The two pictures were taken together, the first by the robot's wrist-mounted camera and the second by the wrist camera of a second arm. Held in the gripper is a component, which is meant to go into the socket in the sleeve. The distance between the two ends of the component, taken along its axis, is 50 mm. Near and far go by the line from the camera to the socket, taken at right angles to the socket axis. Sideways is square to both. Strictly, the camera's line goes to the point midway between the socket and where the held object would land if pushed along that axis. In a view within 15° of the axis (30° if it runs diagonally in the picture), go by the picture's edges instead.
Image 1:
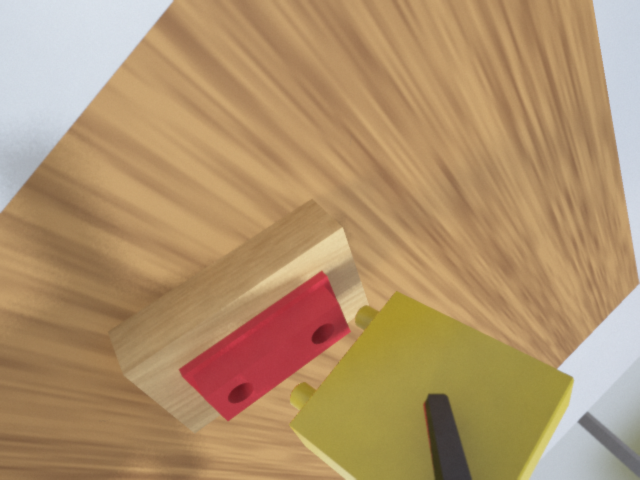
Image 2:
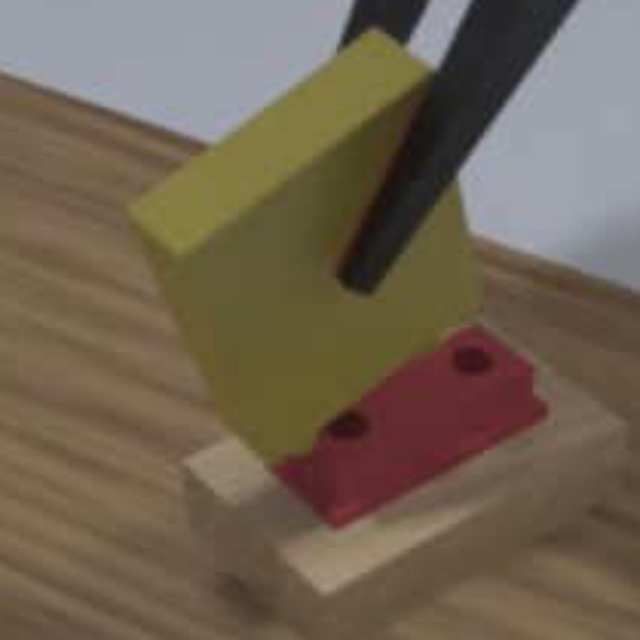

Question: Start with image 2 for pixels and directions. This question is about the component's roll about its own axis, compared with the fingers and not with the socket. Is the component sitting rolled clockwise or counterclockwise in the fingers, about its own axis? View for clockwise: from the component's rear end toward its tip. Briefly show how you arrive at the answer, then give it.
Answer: Across its tip, its midline runs from [282, 454] to [441, 330]
Square in the fingers, that would run from [270, 440] to [453, 343]
So it's rolled about 12° counterclockwise
So: Counterclockwise
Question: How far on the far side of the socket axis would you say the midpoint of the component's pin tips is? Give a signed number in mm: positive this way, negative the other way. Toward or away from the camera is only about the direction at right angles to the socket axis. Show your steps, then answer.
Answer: Image 2: tip at [362, 391], socket at [410, 392]
Image 1: tip at [330, 352], socket at [282, 362]
Let g be the gap along the axis, d the offset away from image 2's camera, and s the offset to the right in image 2
s ≈ -7.4 mm
In image 2 it looks -0.2 mm out along the axis: 0.77 g + 0.63 d + 0.01 s = -0.2
In image 1 it looks 11.1 mm across the axis (right is positive): -0.64 d - 0.77 s = 11.1
Solving: g = 6.7 mm, d = -8.4 mm
So: -8.4
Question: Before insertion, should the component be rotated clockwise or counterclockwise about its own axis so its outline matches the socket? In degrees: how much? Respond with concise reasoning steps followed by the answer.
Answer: Across its tip, its midline runs from [282, 454] to [441, 330]
Matched to the socket, that would run from [282, 454] to [440, 329]
So it's rolled about 1° clockwise
So: 1° counterclockwise
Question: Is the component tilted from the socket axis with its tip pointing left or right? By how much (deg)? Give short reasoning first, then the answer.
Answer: Tip at [362, 391]
50 mm back along its center line: [279, 137]
If it were straight, that would be at [365, 81]
The difference has a component of 83.1 px left
At about 7.95 px/mm, that's 83.1 / 7.95 = 10.5 mm
Its rear end leans asin(10.5 / 50) = 12° that way, so its tip points right
So: 12° right
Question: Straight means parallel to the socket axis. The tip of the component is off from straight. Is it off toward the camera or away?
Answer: away
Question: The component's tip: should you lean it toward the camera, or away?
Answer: toward
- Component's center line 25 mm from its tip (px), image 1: [414, 405]
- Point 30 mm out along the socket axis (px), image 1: [348, 459]
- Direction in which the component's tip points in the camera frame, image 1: [-0.73, -0.34, 0.59]
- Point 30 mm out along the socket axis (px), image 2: [417, 226]
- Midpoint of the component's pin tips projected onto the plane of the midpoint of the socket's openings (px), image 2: [362, 426]
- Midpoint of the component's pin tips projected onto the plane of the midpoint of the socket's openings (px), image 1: [316, 334]
